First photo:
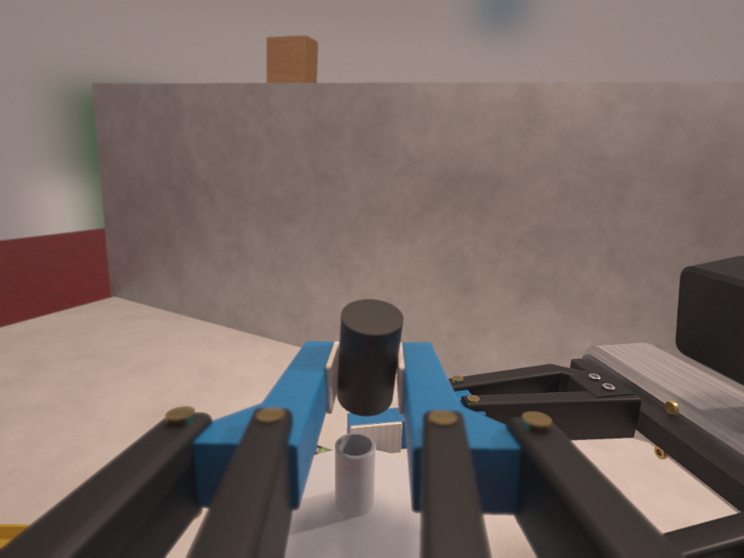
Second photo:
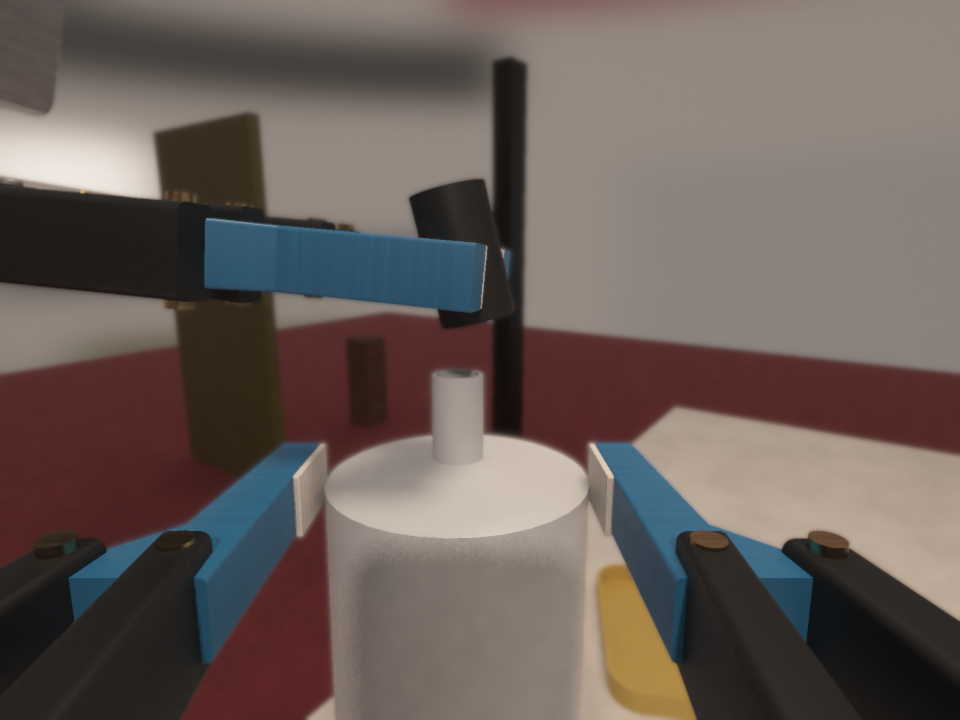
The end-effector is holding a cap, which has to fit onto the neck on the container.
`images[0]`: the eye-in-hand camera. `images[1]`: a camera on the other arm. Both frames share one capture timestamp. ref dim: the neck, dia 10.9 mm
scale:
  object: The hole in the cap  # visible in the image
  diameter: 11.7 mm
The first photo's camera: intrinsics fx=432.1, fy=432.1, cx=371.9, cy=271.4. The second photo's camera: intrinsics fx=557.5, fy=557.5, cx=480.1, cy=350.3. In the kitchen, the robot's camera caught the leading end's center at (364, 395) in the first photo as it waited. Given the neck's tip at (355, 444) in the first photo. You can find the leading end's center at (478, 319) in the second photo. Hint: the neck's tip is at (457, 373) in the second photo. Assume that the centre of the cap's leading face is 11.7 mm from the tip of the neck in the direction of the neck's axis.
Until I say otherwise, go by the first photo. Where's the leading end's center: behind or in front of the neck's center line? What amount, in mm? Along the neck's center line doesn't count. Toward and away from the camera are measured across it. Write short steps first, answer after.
The first photo: leading end at (364, 395), neck at (355, 444)
The second photo: leading end at (478, 319), neck at (457, 373)
Let g be the gap along the axis, d the offset away from the first photo's camera, and s the offset to the right in the first photo
s ≈ 2.4 mm
In the first photo it looks 12.3 mm out along the axis: 0.8 g + 0.6 d - 0.01 s = 12.3
In the second photo it looks 4.2 mm across the axis (right is positive): 0.98 d - 0.21 s = 4.2
Solving: g = 11.8 mm, d = 4.8 mm
Answer: 4.8 mm behind
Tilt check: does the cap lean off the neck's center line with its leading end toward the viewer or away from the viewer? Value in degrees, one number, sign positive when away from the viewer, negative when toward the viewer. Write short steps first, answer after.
If it were straight, the cap would be seen about 59° from end-on
It's seen about 46° from end-on
Its tail end leans 59 - 46 = 13° toward the viewer, so its leading end points away from the viewer
Answer: 13
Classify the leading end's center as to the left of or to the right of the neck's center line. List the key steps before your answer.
Leading end at (364, 395), neck at (355, 444)
Gap along the axis ≈ 11.7 mm
Pushed straight on, it lands at (364, 433)
Its miss has a component of 8.7 px to the right
Scale that way ≈ 3.69 px/mm
Offset = 8.7 / 3.69 = 2.4 mm
Answer: right
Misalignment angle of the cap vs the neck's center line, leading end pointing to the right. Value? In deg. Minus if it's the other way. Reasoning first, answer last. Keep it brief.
Leading end at (364, 395)
20 mm back along its center line: (370, 335)
If it were straight, that would be at (366, 326)
The difference has a component of 4.1 px to the right
At about 3.95 px/mm, that's 4.1 / 3.95 = 1.0 mm
Its tail end leans asin(1.0 / 20) = 3° that way, so its leading end points to the left
Answer: -3
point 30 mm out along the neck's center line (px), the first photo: (356, 340)
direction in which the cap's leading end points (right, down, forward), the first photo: [-0.08, 0.88, 0.47]
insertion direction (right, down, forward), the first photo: [-0.02, 0.97, 0.26]
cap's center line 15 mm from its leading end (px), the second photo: (460, 245)
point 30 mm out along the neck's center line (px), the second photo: (456, 227)
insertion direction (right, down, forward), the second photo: [0.00, 0.99, 0.16]
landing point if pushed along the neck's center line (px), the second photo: (478, 376)
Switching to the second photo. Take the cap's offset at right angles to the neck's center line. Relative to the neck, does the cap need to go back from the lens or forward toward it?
Back from the lens, 3.3 mm.
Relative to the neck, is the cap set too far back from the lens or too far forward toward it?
Too far forward toward the lens, 3.3 mm.
